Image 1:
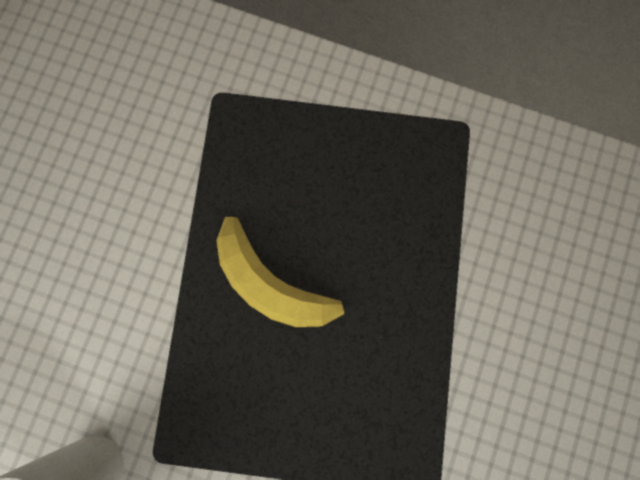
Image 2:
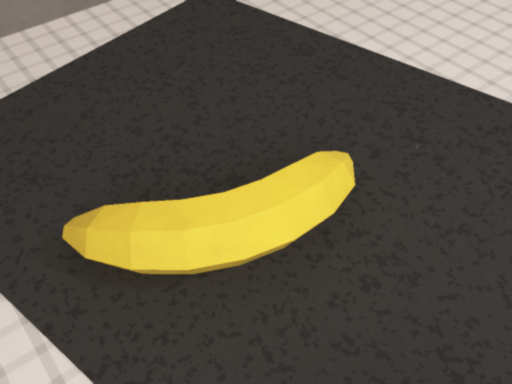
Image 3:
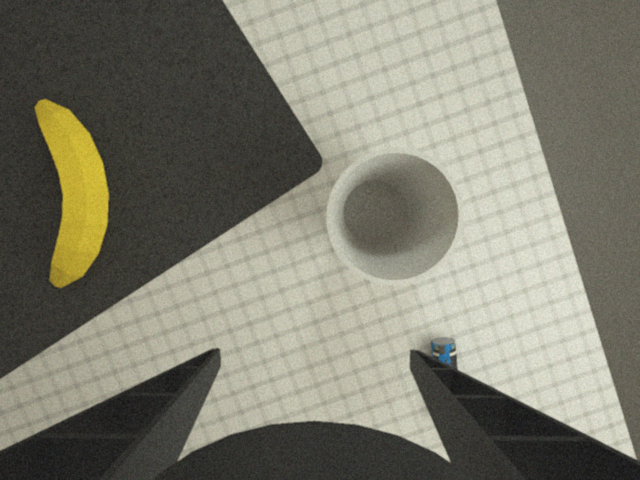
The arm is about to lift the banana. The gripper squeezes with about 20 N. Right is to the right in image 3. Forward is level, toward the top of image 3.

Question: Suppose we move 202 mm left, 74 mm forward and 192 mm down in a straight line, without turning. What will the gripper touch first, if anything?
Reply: The banana
